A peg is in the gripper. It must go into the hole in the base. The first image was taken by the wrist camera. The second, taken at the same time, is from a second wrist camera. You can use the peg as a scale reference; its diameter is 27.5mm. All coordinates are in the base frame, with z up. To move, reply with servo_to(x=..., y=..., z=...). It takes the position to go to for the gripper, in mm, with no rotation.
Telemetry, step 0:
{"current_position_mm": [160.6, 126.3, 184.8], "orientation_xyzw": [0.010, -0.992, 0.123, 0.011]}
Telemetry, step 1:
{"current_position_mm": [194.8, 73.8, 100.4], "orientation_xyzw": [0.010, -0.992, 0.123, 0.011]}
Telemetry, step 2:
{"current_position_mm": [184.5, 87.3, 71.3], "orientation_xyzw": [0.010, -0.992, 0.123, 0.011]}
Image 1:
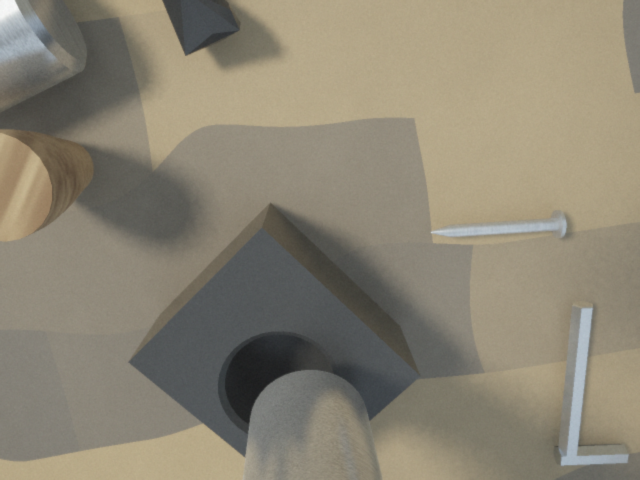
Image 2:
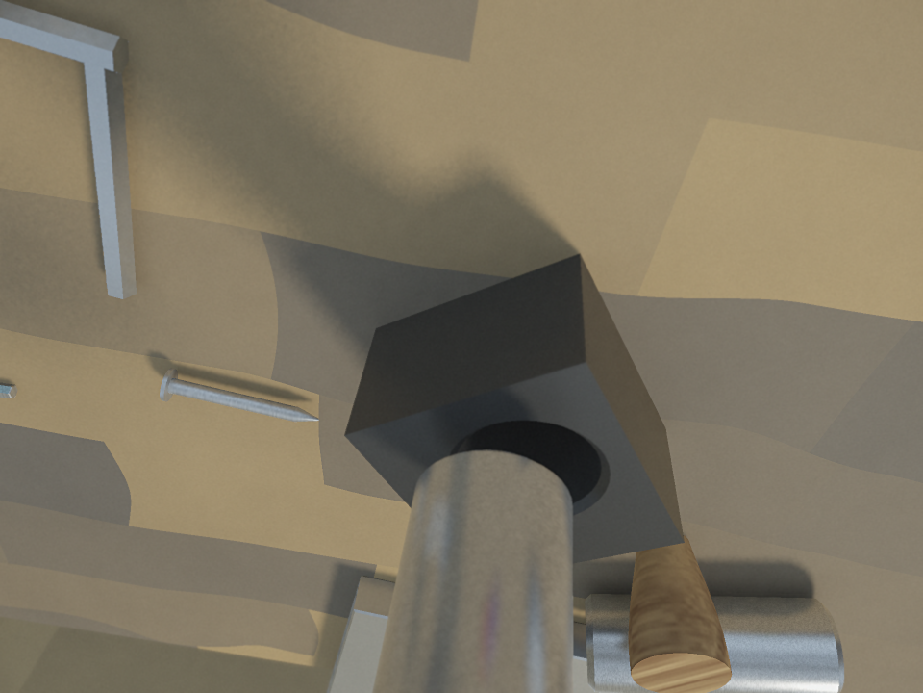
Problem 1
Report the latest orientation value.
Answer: [0.010, -0.992, 0.123, 0.011]
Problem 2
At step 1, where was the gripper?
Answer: [194.8, 73.8, 100.4]
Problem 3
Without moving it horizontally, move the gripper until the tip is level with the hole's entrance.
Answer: servo_to(x=184.5, y=87.3, z=62.7)
